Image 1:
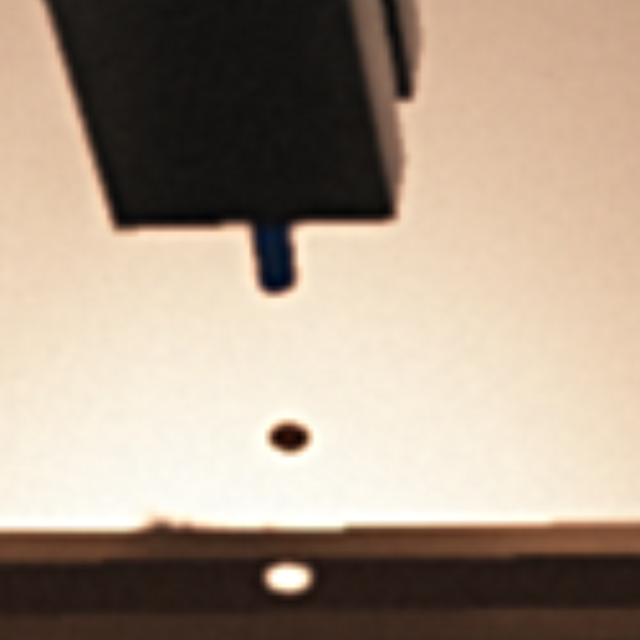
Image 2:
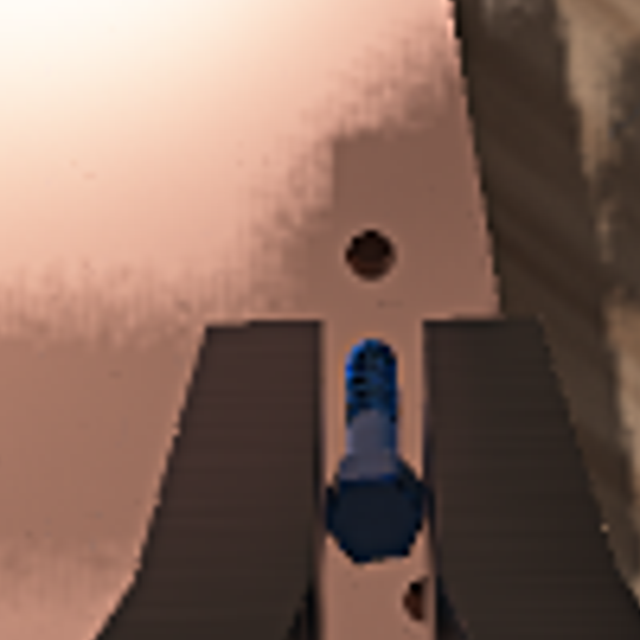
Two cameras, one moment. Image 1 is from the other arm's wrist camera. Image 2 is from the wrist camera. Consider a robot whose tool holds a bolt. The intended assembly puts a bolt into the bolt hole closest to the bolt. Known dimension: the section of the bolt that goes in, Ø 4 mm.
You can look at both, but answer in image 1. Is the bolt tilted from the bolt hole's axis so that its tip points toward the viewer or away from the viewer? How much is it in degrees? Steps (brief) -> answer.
Tip at (277, 282)
10 mm back along its center line: (267, 199)
If it were straight, that would be at (279, 200)
The difference has a component of 0.7 px away from the viewer
At about 8.32 px/mm, that's 0.7 / 8.32 = 0.1 mm
Its rear end leans asin(0.1 / 10) = 1° that way, so its tip points toward the viewer
So: 1° toward
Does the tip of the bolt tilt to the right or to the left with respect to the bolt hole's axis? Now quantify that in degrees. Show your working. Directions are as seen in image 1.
Tip at (277, 282)
10 mm back along its center line: (267, 199)
If it were straight, that would be at (279, 200)
The difference has a component of 12.7 px to the left
At about 11.75 px/mm, that's 12.7 / 11.75 = 1.1 mm
Its rear end leans asin(1.1 / 10) = 6° that way, so its tip points to the right
So: 6° right
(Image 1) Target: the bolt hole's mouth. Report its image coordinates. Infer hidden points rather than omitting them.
(289, 437)
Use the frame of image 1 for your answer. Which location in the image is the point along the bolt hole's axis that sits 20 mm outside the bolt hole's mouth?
(294, 285)
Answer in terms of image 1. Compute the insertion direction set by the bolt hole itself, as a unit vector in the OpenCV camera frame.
[0.00, 0.62, 0.78]
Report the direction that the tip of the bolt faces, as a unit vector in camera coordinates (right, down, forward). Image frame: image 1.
[0.10, 0.63, 0.77]
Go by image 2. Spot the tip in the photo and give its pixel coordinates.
(371, 361)
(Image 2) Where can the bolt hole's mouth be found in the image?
(371, 255)
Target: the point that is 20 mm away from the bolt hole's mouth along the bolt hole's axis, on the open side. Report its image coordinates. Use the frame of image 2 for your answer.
(372, 342)
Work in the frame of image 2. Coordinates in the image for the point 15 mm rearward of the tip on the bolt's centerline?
(374, 467)
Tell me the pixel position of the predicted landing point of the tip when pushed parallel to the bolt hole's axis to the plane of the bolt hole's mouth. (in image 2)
(370, 272)
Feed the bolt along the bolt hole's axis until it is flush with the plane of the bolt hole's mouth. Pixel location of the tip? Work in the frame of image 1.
(273, 435)
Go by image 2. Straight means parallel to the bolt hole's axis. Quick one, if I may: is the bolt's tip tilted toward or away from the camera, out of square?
Toward
